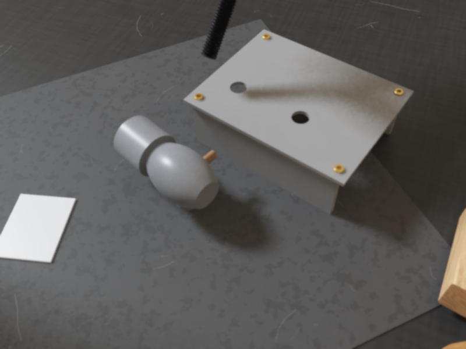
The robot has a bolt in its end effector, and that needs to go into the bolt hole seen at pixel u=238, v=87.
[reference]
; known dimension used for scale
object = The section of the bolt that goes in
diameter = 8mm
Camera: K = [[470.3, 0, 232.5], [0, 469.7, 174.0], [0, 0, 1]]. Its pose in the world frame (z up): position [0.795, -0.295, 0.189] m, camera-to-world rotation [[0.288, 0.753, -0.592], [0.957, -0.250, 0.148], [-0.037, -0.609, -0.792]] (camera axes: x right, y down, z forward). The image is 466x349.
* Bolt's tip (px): (208, 56)
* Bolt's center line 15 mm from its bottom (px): (219, 25)
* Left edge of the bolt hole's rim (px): (229, 87)
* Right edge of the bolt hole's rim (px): (247, 86)
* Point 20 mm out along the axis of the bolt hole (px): (237, 54)
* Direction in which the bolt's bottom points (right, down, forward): [-0.35, 0.84, 0.41]
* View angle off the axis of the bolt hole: 48 degrees
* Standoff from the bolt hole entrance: 17.2 mm
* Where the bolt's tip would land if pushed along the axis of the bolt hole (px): (211, 84)
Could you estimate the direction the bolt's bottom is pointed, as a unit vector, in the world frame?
[0.29, -0.49, -0.82]
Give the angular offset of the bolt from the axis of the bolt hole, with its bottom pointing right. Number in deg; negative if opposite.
-24
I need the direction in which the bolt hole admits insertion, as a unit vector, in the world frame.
[0.00, 0.00, -1.00]
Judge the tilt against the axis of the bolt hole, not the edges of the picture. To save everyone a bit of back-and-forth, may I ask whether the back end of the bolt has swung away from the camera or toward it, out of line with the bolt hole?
Away
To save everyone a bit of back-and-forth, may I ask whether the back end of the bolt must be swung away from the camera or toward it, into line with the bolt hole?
Toward
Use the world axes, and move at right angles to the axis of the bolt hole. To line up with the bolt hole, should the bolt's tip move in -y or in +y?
+y
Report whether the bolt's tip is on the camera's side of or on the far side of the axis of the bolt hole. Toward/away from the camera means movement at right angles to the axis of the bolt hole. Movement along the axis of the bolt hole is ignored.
Far side
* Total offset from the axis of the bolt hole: 14.0 mm
